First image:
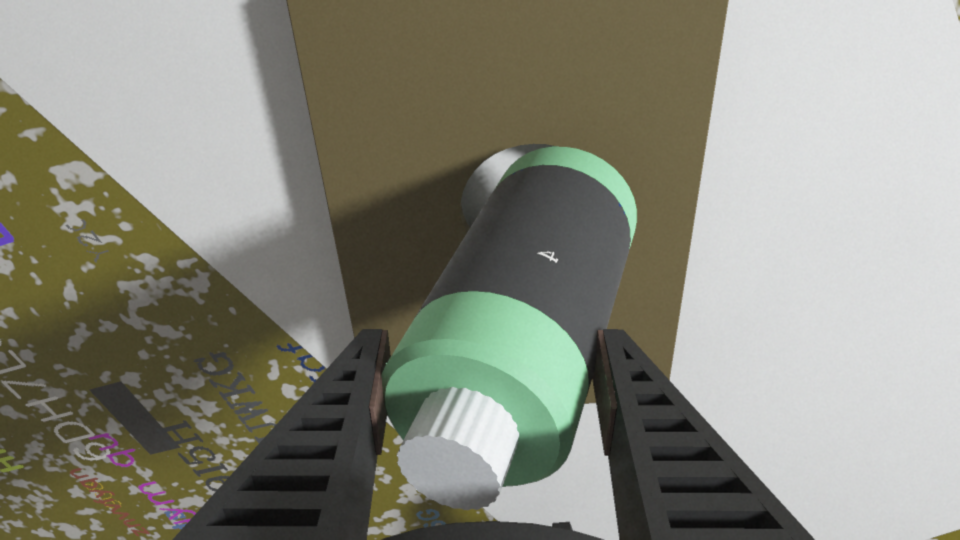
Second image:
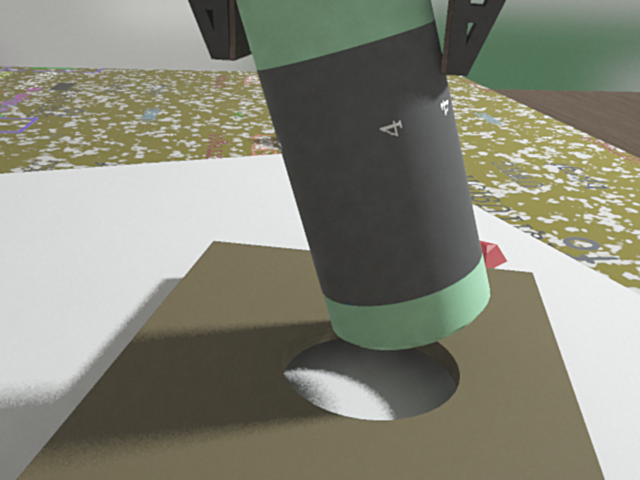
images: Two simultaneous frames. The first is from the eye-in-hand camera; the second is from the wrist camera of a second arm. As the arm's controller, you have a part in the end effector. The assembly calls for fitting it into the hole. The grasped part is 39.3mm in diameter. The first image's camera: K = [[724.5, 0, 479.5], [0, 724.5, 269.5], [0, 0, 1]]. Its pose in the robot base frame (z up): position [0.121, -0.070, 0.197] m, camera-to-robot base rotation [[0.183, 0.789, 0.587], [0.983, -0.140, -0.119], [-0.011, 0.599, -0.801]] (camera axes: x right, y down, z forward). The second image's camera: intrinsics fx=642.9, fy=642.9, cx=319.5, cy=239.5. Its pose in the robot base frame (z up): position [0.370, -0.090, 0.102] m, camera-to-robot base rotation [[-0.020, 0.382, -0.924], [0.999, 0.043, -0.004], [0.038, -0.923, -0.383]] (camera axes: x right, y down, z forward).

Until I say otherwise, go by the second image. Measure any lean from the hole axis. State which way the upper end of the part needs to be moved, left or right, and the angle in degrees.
Right, 18 degrees
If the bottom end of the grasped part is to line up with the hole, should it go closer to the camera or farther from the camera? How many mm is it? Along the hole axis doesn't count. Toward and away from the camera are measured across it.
Closer, 7 mm
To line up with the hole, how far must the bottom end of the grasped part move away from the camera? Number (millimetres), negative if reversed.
-7
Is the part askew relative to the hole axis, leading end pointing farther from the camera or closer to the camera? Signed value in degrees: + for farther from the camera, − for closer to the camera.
-1
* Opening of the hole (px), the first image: (533, 209)
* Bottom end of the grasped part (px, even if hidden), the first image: (566, 208)
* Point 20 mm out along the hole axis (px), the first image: (536, 248)
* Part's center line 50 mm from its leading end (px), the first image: (516, 320)
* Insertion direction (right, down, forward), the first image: [0.01, -0.60, 0.80]
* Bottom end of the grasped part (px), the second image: (410, 311)
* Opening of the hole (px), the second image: (370, 363)
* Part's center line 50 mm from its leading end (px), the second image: (361, 114)
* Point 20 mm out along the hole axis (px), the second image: (376, 290)
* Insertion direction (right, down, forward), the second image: [-0.04, 0.92, 0.38]
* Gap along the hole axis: 12 mm
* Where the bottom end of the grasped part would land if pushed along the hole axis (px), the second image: (406, 351)
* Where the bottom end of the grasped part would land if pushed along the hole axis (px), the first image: (562, 187)
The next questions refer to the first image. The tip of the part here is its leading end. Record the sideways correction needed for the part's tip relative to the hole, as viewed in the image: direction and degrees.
Left, 18°
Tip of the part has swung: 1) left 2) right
2
